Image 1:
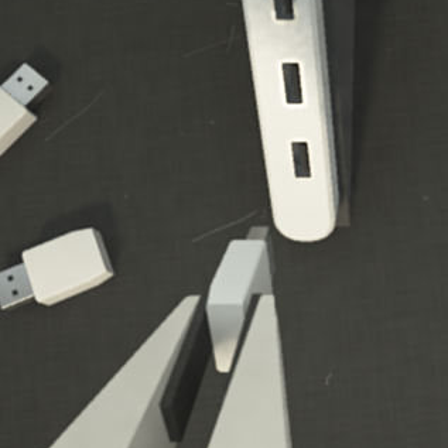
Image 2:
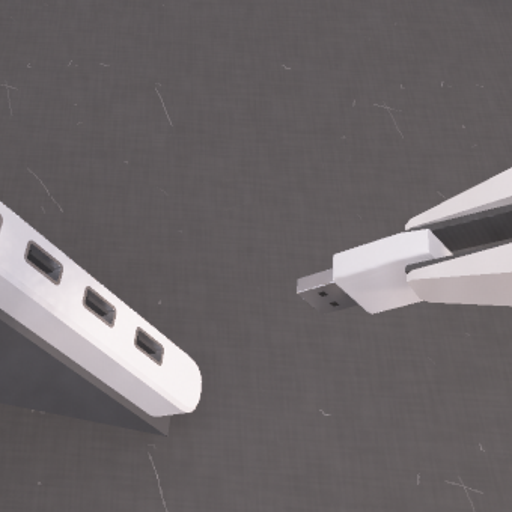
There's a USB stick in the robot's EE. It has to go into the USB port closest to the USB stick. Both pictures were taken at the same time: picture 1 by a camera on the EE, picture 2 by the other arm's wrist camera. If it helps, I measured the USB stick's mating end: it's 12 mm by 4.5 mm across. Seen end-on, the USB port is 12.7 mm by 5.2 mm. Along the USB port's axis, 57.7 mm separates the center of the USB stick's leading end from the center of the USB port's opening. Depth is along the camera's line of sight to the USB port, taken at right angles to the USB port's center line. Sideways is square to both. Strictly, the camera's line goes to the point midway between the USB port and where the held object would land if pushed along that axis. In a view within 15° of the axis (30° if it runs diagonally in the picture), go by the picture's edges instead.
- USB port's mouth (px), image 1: (301, 160)
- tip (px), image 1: (263, 248)
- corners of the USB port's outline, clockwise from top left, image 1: (290, 141), (307, 141), (311, 178), (294, 178)
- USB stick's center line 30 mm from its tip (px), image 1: (235, 322)
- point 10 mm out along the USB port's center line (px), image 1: (296, 176)
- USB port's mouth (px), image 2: (149, 346)
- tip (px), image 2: (309, 297)
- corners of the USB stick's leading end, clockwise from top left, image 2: (296, 278), (322, 301), (321, 315), (295, 293)
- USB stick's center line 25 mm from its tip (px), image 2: (401, 270)
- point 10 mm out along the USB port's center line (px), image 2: (175, 340)
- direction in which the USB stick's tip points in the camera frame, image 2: [-0.68, 0.29, 0.68]
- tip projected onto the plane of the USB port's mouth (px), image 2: (134, 335)
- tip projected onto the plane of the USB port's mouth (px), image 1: (298, 137)

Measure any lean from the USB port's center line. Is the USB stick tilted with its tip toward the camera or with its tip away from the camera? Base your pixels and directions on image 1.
It's tilted 5° with its tip away from the camera.

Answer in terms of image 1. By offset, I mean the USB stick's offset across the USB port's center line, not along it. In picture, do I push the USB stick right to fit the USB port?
Yes

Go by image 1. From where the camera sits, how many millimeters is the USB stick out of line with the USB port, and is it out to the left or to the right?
2.8 mm, to the left

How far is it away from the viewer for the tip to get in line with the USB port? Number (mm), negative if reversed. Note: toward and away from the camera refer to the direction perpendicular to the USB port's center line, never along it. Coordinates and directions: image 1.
7.1

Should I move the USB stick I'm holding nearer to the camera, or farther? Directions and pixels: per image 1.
I should move it farther.

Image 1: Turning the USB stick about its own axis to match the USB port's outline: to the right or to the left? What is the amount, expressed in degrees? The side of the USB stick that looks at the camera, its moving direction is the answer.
0°
